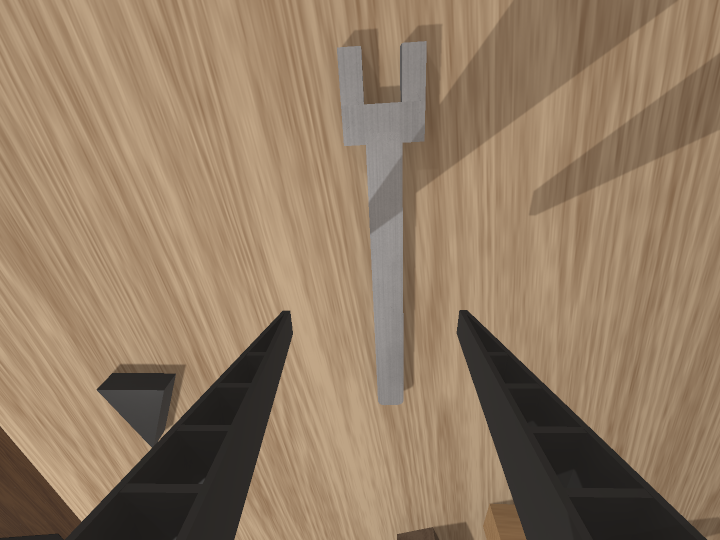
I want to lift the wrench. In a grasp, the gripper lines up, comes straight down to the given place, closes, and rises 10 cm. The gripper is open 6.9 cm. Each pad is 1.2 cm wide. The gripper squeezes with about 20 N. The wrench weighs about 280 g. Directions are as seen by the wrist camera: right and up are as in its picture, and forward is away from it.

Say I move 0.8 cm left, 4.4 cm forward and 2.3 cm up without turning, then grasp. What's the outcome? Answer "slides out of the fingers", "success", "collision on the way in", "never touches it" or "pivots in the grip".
success
